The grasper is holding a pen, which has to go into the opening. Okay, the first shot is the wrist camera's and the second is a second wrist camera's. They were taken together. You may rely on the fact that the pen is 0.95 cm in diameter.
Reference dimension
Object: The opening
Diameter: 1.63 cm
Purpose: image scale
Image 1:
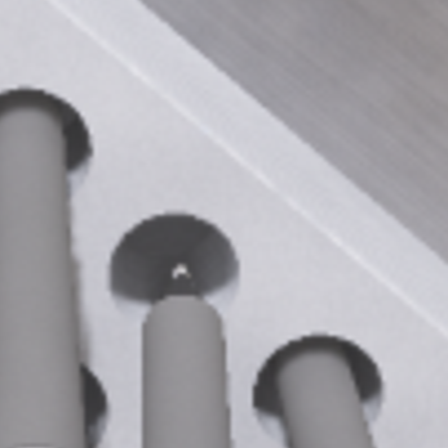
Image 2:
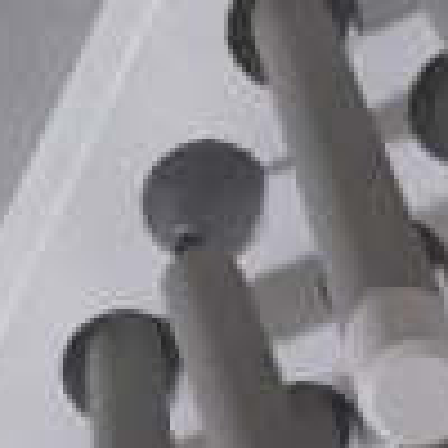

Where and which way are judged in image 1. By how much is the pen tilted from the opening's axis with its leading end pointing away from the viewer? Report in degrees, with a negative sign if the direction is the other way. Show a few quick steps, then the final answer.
If it were straight, the pen would be seen about 21° from end-on
It's seen about 25° from end-on
Its tail end leans 25 - 21 = 4° away from the viewer, so its leading end points toward the viewer
Answer: -4

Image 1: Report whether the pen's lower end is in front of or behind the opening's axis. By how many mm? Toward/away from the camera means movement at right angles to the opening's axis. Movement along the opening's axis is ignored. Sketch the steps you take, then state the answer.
Image 1: leading end at (180, 269), opening at (173, 275)
Image 2: leading end at (183, 227), opening at (207, 202)
Let g be the gap along the axis, d the offset away from image 1's camera, and s the offset to the right in image 1
s ≈ 1.0 mm
In image 1 it looks -0.6 mm out along the axis: 0.37 g + 0.93 d = -0.6
In image 2 it looks 2.4 mm out along the axis: 0.35 g - 0.27 d - 0.9 s = 2.4
Solving: g = 6.8 mm, d = -3.4 mm
Answer: 3.4 mm in front

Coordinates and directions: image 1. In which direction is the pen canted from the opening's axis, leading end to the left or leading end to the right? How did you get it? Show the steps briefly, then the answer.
Leading end at (180, 269)
30 mm back along its center line: (184, 384)
If it were straight, that would be at (199, 369)
The difference has a component of 17.2 px to the left
At about 9.21 px/mm, that's 17.2 / 9.21 = 1.9 mm
Its tail end leans asin(1.9 / 30) = 4° that way, so its leading end points to the right
Answer: Right
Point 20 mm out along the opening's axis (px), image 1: (184, 338)
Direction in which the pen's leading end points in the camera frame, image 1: [0.10, -0.40, 0.91]
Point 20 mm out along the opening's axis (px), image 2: (219, 262)
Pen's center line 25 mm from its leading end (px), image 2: (212, 313)
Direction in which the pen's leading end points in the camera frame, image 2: [-0.08, -0.36, 0.93]
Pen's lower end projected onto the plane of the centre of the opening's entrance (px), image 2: (179, 207)
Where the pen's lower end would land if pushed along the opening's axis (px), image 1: (177, 249)
